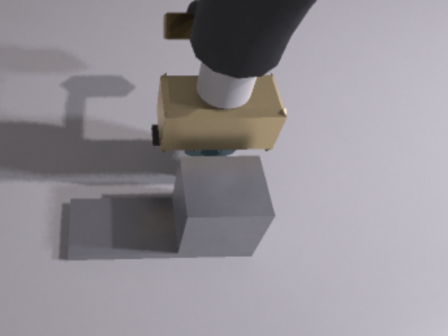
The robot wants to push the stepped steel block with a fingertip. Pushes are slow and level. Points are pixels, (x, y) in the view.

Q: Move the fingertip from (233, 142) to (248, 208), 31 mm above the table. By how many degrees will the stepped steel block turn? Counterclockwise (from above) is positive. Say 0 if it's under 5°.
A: -21
